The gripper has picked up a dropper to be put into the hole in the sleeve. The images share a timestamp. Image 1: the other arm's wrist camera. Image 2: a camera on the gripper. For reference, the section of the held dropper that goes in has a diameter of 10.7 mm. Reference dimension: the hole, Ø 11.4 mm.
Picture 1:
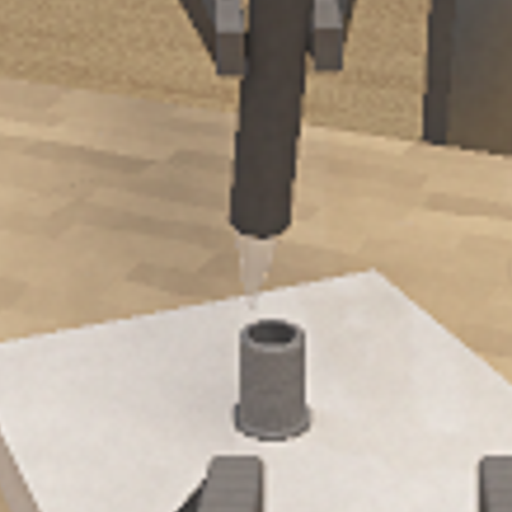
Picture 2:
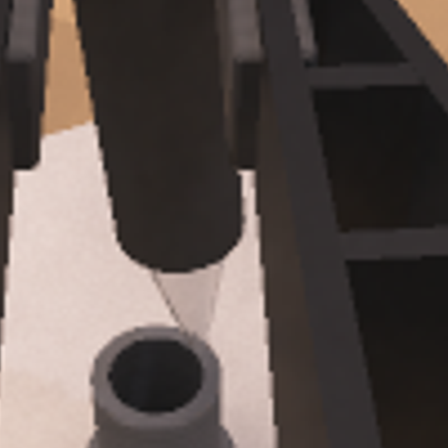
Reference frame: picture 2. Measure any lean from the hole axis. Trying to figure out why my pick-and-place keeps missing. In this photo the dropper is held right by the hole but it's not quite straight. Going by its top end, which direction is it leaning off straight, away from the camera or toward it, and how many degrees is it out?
Away from the camera, 3.2°
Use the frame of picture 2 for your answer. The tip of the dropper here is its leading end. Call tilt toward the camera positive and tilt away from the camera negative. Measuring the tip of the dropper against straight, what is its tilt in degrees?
+3.2°
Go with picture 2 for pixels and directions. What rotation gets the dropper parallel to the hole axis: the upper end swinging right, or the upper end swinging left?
Right
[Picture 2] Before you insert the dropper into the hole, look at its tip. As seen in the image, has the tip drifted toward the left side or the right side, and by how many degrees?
The right side, 4.3 degrees
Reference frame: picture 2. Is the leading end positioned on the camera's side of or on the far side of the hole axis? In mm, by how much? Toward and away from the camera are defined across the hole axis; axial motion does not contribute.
0.1 mm to the camera's side
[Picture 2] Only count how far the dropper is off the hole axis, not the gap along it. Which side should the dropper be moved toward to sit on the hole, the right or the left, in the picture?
left
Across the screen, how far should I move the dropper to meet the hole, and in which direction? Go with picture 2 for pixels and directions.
5.1 mm to the left
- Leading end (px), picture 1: (251, 307)
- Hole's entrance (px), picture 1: (272, 333)
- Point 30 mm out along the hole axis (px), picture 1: (273, 217)
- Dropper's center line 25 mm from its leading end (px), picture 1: (260, 211)
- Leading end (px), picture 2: (198, 343)
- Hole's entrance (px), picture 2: (156, 375)
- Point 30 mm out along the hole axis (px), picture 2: (148, 230)
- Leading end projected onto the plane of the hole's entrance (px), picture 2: (198, 374)
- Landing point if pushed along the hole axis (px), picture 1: (251, 334)
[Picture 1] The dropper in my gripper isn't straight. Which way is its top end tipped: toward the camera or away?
Toward the camera.
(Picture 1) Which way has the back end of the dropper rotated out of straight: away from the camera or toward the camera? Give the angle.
Toward the camera, 2.9°
